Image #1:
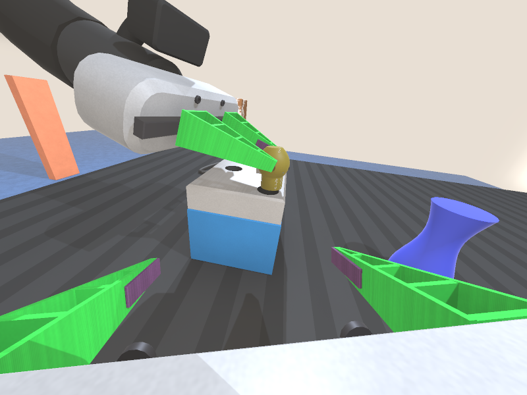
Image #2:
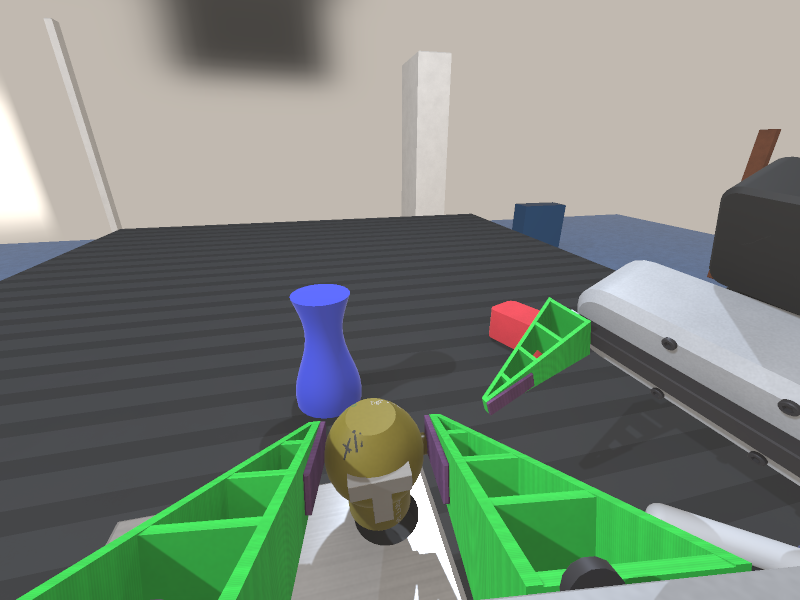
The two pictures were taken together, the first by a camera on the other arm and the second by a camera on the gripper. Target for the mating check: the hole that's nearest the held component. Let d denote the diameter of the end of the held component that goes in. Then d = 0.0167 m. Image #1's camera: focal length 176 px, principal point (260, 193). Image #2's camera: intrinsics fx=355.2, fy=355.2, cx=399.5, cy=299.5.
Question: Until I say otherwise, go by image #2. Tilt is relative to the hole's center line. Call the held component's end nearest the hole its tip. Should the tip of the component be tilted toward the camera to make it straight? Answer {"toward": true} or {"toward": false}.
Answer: {"toward": true}
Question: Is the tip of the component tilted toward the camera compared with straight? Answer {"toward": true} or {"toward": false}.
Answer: {"toward": false}
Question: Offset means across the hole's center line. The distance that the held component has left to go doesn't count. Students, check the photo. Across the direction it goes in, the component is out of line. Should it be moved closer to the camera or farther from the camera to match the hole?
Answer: Closer
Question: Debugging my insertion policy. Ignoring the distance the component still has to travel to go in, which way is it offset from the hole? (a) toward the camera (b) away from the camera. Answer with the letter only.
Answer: b
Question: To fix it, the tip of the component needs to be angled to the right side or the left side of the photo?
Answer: It needs to be angled to the left side.
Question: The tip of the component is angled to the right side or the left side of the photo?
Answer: It is angled to the right side.
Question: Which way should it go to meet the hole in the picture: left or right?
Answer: Right
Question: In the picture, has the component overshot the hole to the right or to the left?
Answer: It has overshot to the left.
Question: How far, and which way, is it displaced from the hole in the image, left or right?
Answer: 1.7 mm left
